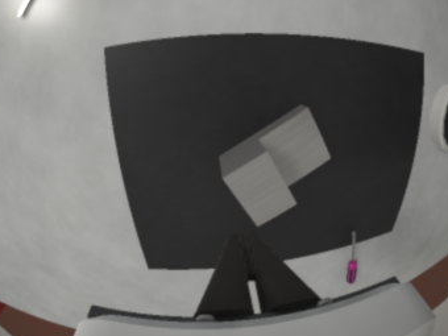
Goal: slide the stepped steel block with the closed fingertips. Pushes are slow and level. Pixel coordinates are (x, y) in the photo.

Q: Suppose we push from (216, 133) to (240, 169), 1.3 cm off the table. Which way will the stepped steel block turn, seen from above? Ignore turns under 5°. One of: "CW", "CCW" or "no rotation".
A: CCW
